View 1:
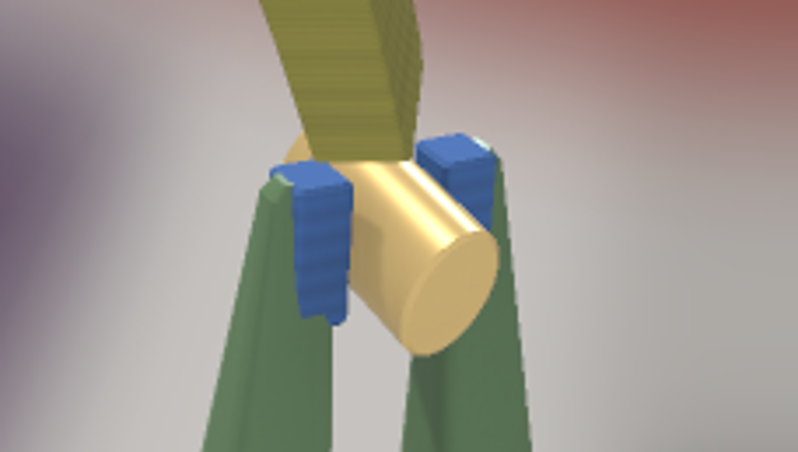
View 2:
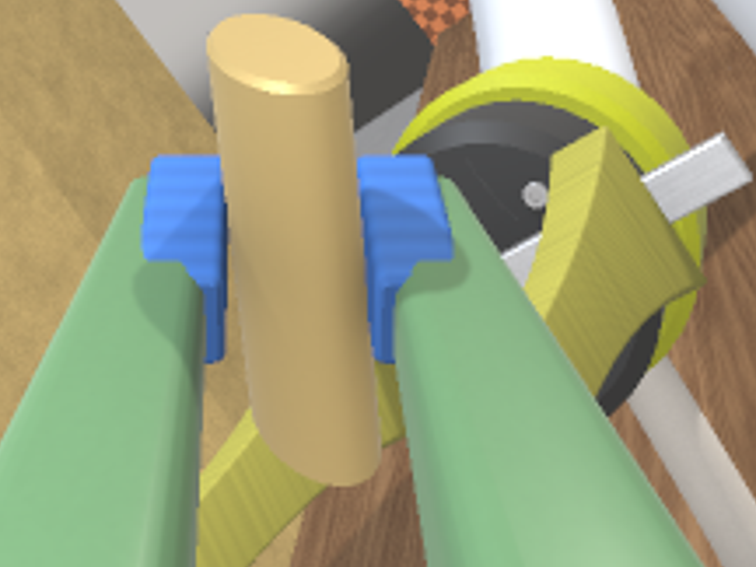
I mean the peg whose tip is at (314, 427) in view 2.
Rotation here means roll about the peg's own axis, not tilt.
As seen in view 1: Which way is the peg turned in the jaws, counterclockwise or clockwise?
clockwise
